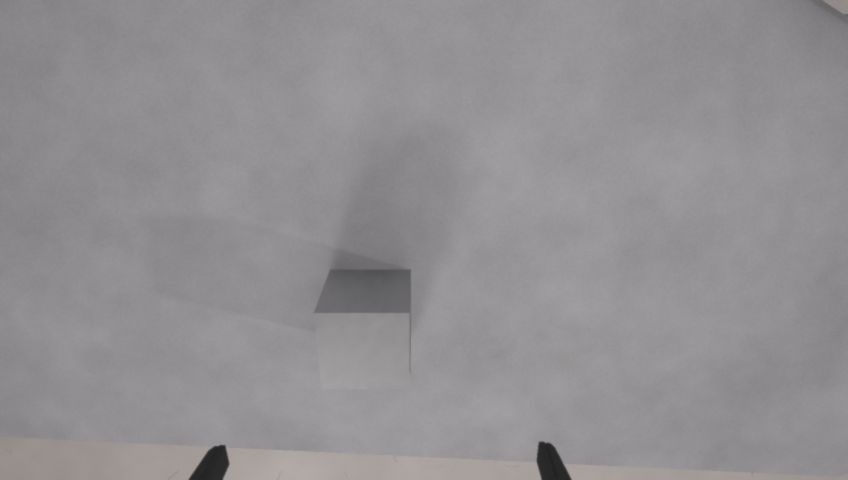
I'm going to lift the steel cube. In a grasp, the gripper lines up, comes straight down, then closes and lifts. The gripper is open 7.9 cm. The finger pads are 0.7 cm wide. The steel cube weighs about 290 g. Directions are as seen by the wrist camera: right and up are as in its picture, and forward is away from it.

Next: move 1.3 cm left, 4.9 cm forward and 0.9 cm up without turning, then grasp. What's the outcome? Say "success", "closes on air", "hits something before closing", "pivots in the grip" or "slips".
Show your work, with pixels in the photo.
Open fingertips: [247, 367] and [469, 365]
Their height above the table: 3.7 cm
Way in: clear.
Between the pads: nothing. They close 0.4 cm short of it.
Answer: closes on air

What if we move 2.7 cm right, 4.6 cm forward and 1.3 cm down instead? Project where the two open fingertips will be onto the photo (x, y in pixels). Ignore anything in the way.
[359, 432] and [583, 430]

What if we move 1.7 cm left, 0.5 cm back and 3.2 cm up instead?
[153, 332] and [474, 330]

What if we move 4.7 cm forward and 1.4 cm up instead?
[282, 354] and [506, 353]

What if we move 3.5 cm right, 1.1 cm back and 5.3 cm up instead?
[358, 247] and [696, 245]
